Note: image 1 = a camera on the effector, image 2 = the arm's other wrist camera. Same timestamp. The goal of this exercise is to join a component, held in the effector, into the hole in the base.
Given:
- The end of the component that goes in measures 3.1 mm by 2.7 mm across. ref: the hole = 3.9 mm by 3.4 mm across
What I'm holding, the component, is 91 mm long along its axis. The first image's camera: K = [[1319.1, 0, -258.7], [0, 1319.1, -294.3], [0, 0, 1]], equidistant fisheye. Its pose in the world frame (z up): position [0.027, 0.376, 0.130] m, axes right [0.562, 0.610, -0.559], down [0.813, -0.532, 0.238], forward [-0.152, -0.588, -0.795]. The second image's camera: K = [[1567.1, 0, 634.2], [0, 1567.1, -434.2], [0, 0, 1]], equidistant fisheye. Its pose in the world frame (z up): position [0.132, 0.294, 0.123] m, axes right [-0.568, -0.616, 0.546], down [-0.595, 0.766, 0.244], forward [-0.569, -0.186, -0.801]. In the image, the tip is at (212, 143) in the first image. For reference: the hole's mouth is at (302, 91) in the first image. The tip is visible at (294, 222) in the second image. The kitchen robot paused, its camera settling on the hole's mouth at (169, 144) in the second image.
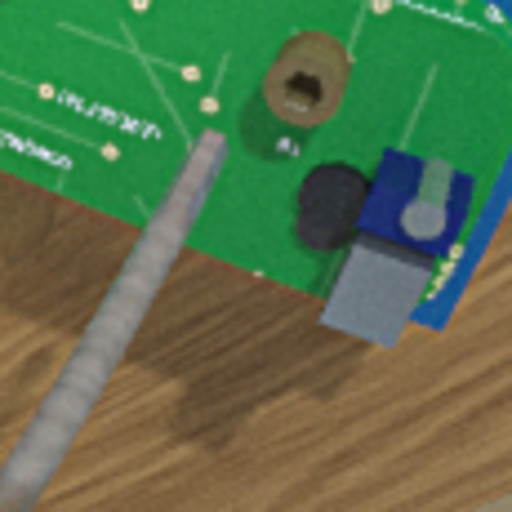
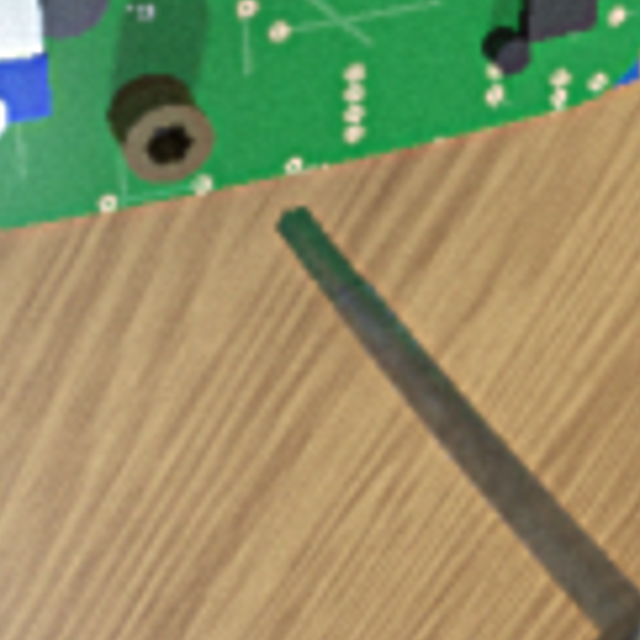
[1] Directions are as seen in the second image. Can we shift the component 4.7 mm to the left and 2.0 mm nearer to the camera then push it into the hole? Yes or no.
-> No. Swing the component's rear end 4° further from the camera, pivoting on its tip. Then make that move, and slide it straight in.
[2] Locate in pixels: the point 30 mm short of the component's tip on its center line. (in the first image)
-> (66, 406)
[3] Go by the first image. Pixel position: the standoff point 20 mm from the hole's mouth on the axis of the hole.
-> (245, 220)
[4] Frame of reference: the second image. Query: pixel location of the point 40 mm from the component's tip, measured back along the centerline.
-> (606, 597)
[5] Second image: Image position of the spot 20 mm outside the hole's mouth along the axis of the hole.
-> (269, 310)
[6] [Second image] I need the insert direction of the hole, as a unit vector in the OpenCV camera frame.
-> [-0.55, -0.24, 0.80]
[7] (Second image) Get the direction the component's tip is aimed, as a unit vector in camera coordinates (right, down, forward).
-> [-0.55, -0.17, 0.82]
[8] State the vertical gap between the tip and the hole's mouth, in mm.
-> 11.9 mm
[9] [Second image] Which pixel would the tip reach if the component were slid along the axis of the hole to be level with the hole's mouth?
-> (233, 131)
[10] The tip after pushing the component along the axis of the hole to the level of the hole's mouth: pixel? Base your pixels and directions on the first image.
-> (248, 72)
